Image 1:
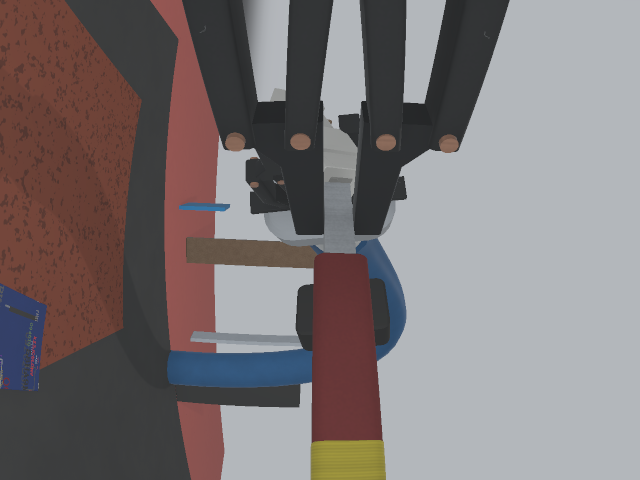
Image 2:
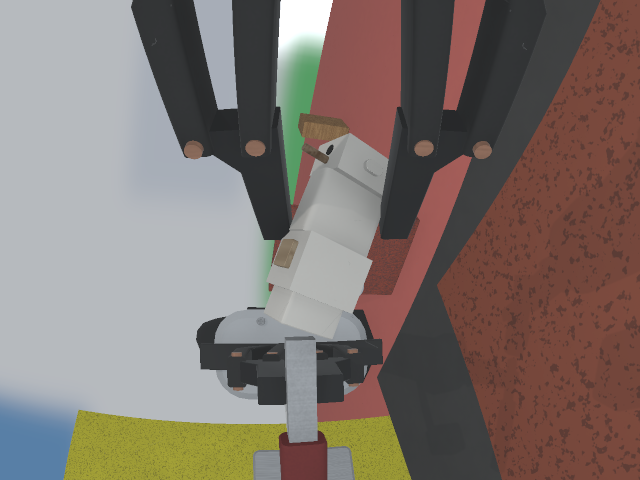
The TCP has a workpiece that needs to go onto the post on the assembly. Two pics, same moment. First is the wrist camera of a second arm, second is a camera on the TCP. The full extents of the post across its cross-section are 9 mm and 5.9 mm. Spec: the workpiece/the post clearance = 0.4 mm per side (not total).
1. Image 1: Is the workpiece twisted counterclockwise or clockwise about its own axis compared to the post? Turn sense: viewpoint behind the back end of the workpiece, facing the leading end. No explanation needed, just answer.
Counterclockwise
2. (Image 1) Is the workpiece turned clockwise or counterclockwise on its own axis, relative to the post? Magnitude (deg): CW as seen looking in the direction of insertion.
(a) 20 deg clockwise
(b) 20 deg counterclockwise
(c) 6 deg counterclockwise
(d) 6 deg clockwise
b
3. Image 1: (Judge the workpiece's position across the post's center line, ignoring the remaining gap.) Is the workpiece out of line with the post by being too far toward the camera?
No
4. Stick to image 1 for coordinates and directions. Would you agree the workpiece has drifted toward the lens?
No
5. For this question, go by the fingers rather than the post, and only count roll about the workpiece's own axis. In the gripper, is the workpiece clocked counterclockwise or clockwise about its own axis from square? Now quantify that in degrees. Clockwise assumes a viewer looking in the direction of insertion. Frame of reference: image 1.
Counterclockwise, 32 deg
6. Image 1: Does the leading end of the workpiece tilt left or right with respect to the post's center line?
Right
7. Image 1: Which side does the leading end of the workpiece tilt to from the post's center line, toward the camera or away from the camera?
Away
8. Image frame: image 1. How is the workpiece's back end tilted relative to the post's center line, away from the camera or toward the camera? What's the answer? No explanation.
Toward
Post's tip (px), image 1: [336, 189]
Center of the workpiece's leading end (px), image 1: [338, 184]
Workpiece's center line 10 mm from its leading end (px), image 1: [328, 168]
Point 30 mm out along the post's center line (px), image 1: [334, 143]
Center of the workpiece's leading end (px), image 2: [297, 326]
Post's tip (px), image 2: [299, 338]
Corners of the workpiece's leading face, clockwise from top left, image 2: [262, 312], [310, 329], [333, 340], [280, 323]
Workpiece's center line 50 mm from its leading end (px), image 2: [353, 177]
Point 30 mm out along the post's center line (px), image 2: [298, 240]
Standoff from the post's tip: 3.9 mm
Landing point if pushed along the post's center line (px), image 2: [297, 339]
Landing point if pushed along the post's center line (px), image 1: [338, 191]
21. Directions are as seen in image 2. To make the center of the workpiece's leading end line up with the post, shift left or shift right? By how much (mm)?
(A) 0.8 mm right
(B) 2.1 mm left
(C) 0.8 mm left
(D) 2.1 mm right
A
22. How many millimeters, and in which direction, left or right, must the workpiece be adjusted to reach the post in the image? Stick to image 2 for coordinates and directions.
0.8 mm, right
